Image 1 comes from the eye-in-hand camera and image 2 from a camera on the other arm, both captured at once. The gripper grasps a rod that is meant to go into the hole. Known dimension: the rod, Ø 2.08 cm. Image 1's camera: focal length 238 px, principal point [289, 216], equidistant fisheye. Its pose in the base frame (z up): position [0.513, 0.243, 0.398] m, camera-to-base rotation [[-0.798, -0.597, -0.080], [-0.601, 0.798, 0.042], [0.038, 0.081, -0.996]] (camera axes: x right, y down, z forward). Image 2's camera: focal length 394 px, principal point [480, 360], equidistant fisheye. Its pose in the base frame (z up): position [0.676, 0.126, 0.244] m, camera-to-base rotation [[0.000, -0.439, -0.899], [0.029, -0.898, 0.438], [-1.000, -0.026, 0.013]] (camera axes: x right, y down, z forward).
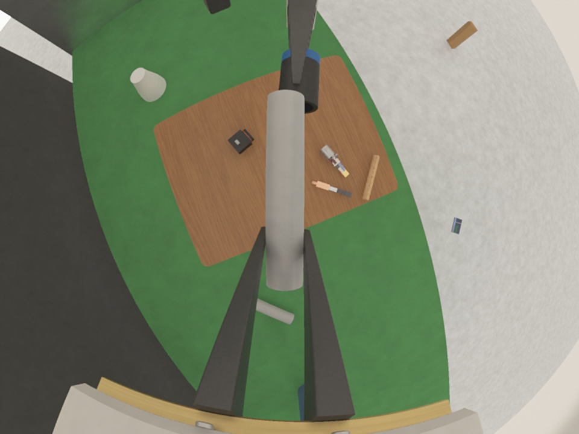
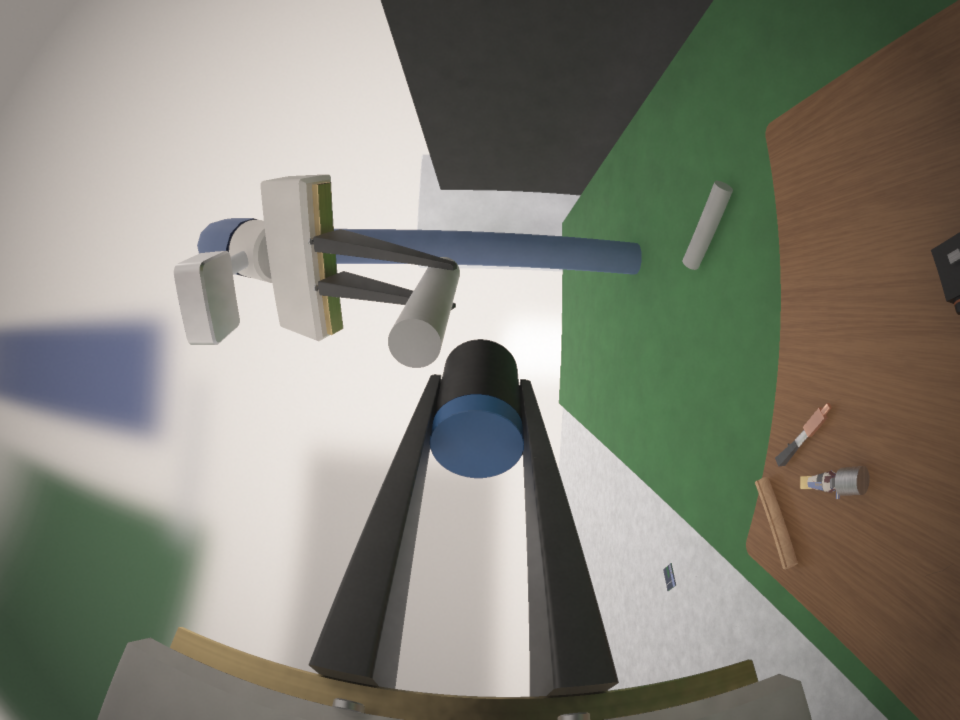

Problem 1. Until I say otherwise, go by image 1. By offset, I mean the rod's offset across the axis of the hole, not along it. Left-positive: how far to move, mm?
-7.7 mm
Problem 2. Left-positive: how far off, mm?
7.7 mm
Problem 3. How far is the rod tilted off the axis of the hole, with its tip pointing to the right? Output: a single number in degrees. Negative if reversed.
-3.6
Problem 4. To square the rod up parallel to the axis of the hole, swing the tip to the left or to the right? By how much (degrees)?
Right, 3.6°
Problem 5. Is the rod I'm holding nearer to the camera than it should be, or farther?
It's nearer than it should be.
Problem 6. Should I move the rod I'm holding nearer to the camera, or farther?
I should move it farther.
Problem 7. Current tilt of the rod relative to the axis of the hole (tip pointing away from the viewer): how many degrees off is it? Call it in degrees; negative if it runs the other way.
+0.5
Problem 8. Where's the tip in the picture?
[285, 97]
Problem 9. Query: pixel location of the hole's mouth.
[297, 107]
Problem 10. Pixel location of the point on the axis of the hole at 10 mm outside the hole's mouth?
[296, 120]
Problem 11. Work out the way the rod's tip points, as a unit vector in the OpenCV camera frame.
[0.01, -1.00, -0.08]
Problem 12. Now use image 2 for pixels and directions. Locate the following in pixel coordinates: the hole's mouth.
[481, 371]
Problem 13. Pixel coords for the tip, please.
[414, 344]
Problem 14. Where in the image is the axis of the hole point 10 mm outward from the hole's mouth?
[481, 357]
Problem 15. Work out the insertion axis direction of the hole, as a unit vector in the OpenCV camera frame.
[-0.03, 0.51, -0.86]
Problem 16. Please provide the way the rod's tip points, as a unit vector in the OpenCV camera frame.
[-0.02, 0.46, -0.89]
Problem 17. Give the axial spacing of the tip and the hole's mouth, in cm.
0.46 cm
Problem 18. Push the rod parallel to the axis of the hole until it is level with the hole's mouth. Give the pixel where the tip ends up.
[412, 350]
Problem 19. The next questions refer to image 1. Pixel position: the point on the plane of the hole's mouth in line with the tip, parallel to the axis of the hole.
[286, 90]
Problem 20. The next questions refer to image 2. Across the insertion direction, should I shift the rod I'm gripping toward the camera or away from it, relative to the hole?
I should shift it away from the camera.
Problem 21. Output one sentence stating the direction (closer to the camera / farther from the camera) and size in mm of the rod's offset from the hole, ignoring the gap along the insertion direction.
The rod is 3.0 mm closer to the camera.
